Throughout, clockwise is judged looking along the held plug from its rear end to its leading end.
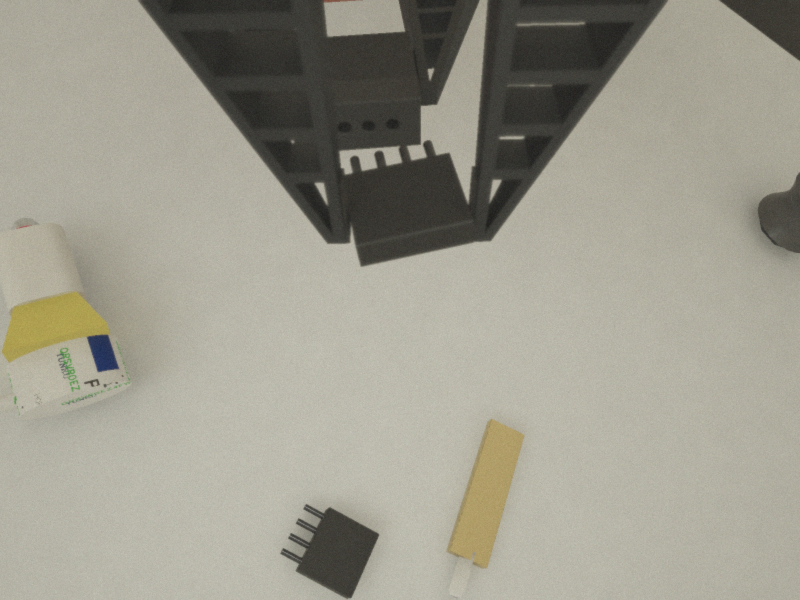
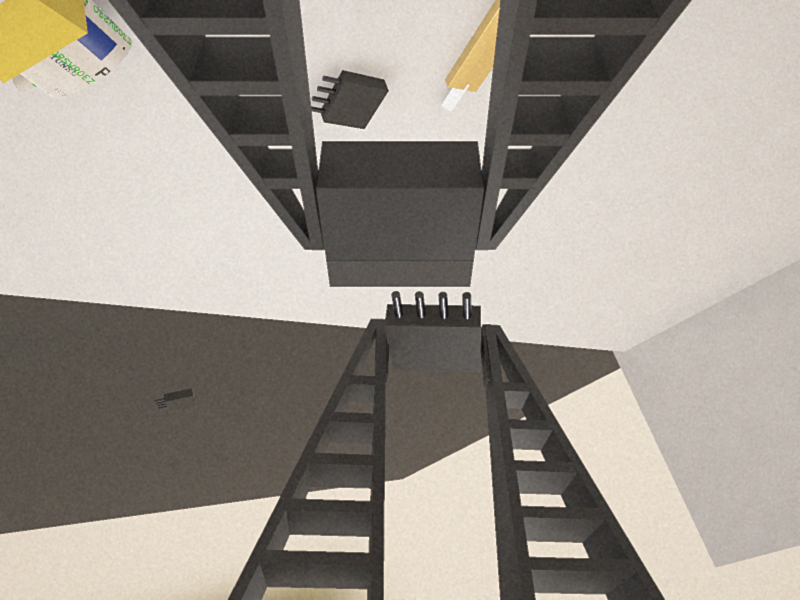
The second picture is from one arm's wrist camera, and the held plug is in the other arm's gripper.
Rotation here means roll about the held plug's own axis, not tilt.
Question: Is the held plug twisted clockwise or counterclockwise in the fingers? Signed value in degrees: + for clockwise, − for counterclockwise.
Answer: -5
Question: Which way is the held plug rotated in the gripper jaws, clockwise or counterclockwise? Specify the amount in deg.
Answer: 5° counterclockwise
